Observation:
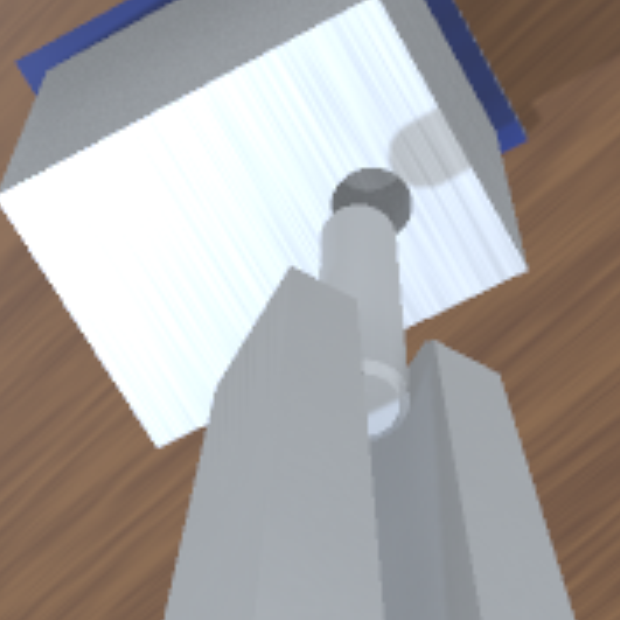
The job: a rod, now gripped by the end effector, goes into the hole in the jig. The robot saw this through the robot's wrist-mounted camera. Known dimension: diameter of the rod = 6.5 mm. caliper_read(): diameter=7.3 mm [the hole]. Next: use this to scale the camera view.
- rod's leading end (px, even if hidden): [357, 236]
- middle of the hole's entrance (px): [371, 205]
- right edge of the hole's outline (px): [412, 203]
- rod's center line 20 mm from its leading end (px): [361, 336]
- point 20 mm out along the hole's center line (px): [376, 295]
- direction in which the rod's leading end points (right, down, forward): [0.08, -0.41, 0.91]
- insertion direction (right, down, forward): [0.08, -0.41, 0.91]
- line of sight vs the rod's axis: 22 degrees
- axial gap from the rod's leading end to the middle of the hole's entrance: 11 mm
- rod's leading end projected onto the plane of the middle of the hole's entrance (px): [356, 192]
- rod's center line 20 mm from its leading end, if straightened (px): [361, 336]
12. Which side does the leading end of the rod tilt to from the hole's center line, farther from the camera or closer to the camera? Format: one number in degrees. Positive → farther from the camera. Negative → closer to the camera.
0
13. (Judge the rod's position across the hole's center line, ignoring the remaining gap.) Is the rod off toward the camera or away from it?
toward
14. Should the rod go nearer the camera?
No
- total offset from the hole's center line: 2 mm
